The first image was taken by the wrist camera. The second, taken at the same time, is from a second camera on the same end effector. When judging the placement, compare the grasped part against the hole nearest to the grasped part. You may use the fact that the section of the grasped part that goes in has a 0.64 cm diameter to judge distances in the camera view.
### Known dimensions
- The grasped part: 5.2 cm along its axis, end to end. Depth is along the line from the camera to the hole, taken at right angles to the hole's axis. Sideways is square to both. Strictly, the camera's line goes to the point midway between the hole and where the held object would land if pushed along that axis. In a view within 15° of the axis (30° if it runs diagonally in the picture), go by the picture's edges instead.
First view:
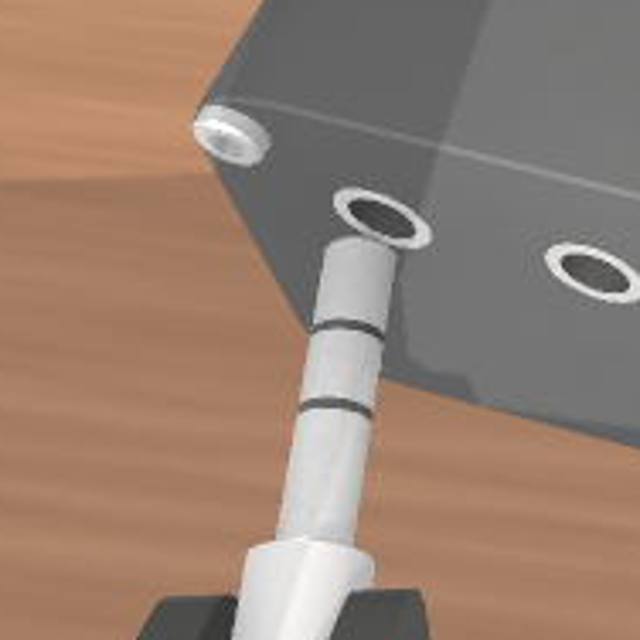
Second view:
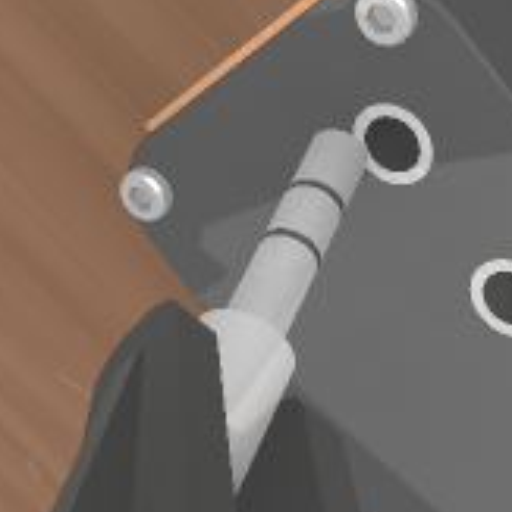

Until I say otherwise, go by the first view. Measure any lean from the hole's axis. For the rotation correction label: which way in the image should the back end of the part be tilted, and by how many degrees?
Left, 16°
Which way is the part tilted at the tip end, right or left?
Left
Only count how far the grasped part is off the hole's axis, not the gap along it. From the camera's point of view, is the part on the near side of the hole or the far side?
The far side.
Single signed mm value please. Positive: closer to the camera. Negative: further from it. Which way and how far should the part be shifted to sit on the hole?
5.7
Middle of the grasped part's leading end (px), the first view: (362, 245)
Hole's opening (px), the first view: (382, 218)
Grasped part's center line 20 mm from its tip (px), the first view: (329, 448)
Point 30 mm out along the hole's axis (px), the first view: (225, 518)
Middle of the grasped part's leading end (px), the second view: (342, 146)
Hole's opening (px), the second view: (392, 144)
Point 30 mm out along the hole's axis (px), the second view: (247, 277)
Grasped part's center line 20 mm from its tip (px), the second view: (279, 275)
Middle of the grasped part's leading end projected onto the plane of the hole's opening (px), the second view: (345, 143)
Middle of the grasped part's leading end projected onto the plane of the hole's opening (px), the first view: (365, 238)
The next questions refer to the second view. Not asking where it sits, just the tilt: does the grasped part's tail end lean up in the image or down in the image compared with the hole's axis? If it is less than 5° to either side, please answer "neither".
Down
